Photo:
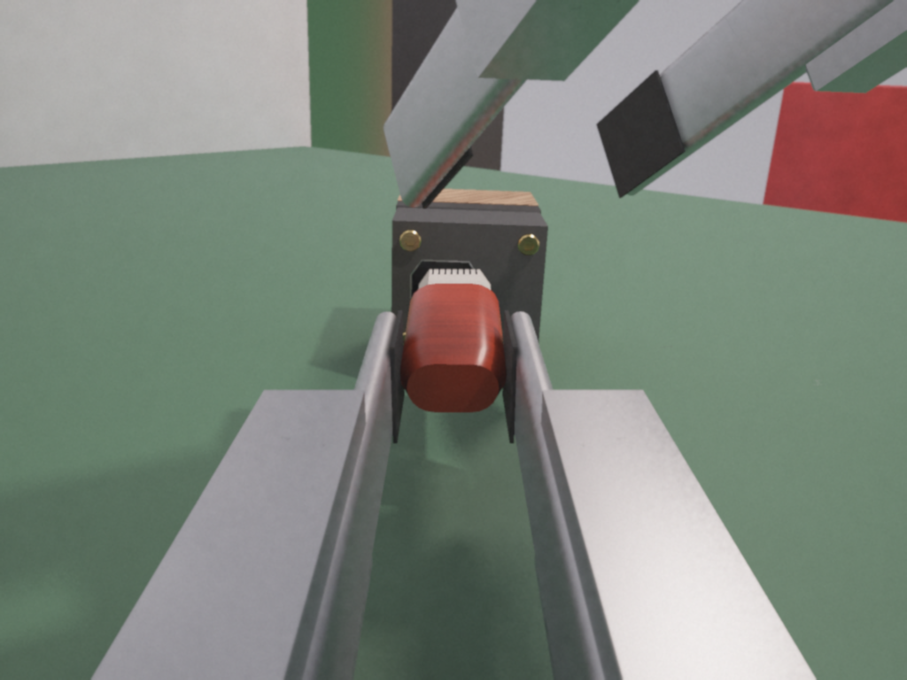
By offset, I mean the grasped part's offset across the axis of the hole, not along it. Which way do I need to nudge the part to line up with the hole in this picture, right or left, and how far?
Left, 2.9 mm

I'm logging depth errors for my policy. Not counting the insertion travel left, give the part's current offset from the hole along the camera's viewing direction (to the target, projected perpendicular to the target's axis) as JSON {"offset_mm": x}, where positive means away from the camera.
{"offset_mm": -2.8}

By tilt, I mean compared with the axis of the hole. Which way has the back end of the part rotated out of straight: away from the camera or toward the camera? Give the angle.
Away from the camera, 6°

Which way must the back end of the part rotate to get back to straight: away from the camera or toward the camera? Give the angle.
Toward the camera, 6°

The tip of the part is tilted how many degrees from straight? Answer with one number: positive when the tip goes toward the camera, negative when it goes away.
+6°

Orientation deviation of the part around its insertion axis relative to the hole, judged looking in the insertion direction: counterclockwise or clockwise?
counterclockwise

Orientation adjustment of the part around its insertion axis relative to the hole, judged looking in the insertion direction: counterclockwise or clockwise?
clockwise

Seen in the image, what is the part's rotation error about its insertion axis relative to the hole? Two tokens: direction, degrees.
anticlockwise 2
